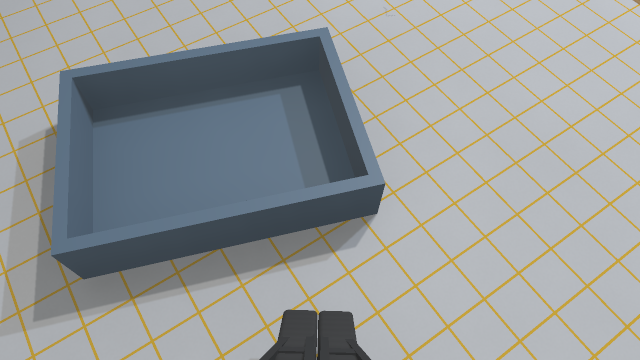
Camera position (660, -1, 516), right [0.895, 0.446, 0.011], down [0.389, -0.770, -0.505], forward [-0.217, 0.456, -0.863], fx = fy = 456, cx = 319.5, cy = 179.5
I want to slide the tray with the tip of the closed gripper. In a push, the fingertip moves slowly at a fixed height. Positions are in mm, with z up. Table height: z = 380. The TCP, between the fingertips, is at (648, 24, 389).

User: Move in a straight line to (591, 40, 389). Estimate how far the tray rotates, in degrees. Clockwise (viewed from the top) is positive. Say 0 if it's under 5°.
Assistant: 22

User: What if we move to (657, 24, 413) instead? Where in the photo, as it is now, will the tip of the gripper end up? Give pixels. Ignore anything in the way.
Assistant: (353, 322)

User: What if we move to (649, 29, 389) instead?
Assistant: (326, 312)
